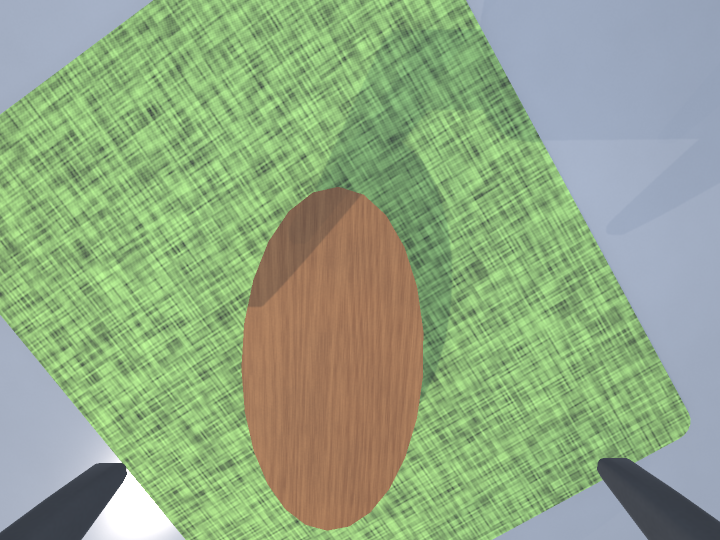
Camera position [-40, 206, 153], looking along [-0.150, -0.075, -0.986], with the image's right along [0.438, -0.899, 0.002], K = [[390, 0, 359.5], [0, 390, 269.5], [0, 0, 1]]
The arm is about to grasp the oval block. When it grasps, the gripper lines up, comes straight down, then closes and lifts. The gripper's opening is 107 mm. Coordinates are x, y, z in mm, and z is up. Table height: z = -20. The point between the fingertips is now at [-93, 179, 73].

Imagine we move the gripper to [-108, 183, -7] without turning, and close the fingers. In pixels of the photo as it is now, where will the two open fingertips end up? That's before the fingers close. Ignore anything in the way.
[215, 370] and [461, 368]

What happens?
It's held firmly, and lifts cleanly.

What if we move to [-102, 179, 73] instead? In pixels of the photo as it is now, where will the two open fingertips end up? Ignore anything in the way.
[111, 504] and [575, 500]

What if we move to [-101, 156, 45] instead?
[243, 459] and [592, 456]

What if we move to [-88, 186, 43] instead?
[171, 380] and [526, 376]

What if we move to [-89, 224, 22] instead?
[95, 312] and [404, 309]

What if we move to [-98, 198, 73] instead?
[39, 458] and [513, 453]
